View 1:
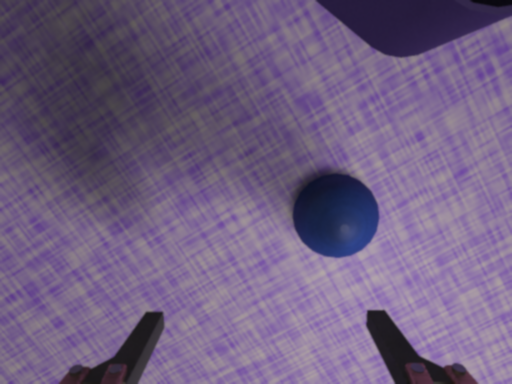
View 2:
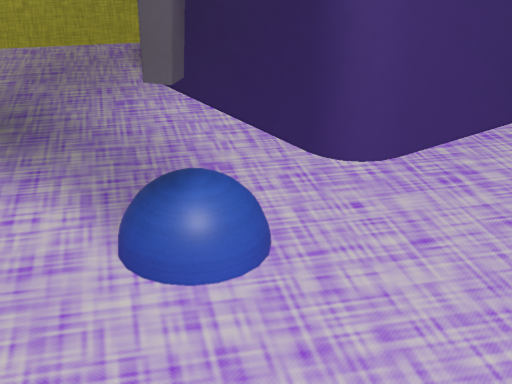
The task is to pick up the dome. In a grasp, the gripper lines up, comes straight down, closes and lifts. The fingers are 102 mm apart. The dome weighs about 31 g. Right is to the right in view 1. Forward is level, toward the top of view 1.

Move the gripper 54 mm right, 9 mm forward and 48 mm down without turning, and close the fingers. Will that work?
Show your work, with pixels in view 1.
Open fingertips: (268, 264) and (429, 263)
Their height above the table: 25 mm
Way in: clear.
Between the pads: nothing. They close 4 mm short of it.
Answer: No.
